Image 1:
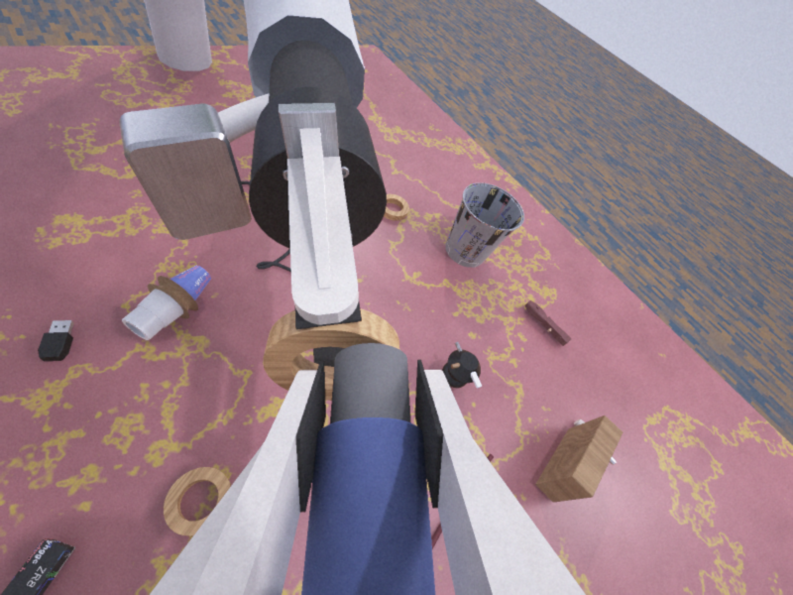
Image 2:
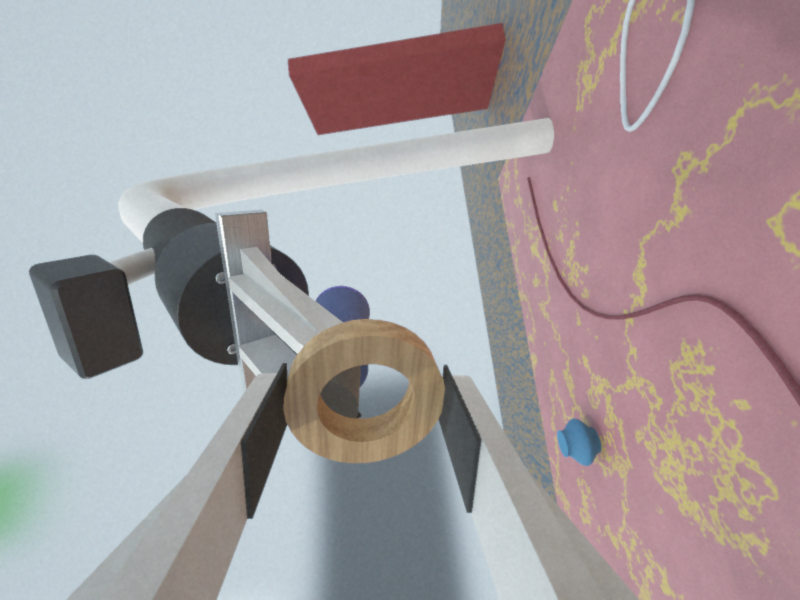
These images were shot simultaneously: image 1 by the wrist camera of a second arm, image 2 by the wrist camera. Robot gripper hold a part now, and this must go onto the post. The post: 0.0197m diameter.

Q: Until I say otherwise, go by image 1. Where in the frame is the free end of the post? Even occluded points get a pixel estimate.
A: (371, 361)
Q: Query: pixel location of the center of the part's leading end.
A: (333, 370)
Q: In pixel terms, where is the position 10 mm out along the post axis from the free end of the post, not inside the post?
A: (371, 329)
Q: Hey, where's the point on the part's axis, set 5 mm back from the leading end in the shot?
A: (334, 356)
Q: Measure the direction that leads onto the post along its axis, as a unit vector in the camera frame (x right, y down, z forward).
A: [0.03, 0.80, -0.60]
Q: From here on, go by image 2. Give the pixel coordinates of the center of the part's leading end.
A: (364, 383)
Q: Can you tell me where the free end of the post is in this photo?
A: (324, 409)
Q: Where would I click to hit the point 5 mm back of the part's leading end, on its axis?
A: (366, 395)
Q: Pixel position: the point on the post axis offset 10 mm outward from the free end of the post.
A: (320, 435)
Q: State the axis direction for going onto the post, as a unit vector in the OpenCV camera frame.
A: [-0.07, -0.42, 0.91]
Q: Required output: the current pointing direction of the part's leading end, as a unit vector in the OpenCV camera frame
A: [-0.16, -0.42, 0.89]
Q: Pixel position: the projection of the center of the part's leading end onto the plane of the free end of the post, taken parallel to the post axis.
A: (365, 377)
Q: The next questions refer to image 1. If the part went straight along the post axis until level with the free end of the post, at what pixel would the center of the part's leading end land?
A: (332, 379)
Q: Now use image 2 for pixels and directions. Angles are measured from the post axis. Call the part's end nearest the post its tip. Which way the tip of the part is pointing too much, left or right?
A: It points too much to the left.
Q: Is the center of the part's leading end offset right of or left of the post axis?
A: right
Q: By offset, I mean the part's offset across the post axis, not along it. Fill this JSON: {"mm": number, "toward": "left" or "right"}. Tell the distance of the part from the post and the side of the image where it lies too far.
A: {"mm": 10.4, "toward": "right"}
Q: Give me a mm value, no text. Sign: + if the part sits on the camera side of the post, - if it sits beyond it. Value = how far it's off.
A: 12.4
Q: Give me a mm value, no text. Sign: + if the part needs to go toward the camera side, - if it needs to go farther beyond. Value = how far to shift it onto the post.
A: -12.4
